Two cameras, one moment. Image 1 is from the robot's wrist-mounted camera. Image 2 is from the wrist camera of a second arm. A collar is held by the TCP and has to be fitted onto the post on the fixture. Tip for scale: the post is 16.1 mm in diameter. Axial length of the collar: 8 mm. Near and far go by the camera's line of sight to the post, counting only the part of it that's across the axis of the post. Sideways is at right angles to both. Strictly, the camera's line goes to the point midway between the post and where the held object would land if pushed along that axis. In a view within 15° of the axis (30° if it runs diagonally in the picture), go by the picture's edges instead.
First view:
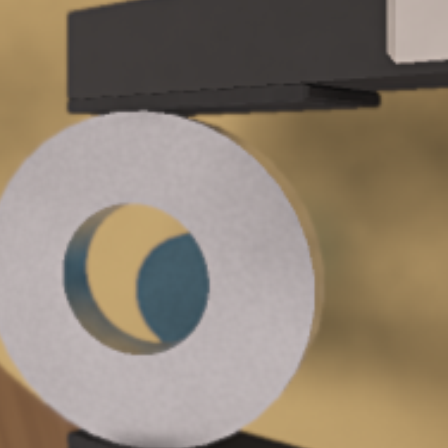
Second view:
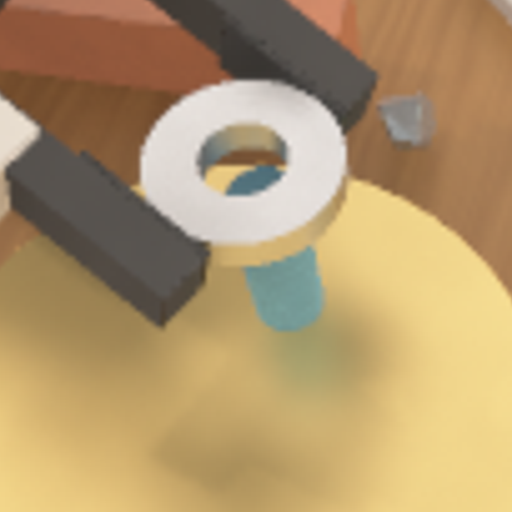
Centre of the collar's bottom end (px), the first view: [153, 271]
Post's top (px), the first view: [194, 294]
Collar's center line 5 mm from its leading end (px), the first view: [139, 276]
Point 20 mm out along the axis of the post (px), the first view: [148, 318]
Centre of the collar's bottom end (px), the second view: [249, 183]
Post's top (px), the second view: [263, 197]
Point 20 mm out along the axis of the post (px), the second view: [247, 135]
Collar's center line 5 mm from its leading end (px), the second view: [245, 167]
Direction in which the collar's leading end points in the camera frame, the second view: [0.01, 0.50, 0.87]
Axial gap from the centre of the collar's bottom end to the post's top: 11.2 mm
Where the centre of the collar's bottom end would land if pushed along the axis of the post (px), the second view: [258, 216]
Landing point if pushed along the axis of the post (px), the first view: [178, 261]
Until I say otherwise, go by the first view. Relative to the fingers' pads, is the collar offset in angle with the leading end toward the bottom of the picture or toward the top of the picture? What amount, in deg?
0°
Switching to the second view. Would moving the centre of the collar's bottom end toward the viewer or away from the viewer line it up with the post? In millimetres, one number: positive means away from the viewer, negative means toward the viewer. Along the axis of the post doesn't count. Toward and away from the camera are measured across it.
4.2
